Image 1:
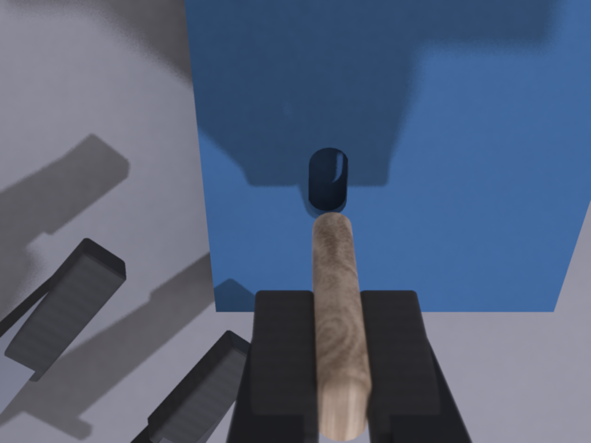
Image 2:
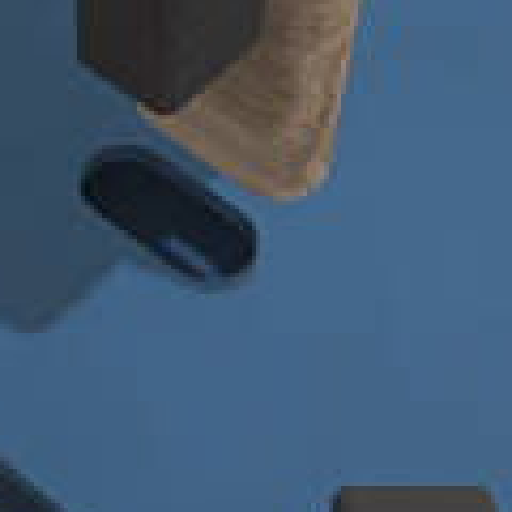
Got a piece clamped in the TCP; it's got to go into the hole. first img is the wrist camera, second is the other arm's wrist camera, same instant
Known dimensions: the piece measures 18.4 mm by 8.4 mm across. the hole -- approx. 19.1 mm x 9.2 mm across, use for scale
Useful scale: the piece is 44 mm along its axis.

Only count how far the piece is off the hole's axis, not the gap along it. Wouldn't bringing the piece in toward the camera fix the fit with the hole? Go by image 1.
Yes

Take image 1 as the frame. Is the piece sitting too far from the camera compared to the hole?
Yes

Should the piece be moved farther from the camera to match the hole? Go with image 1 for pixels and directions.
No
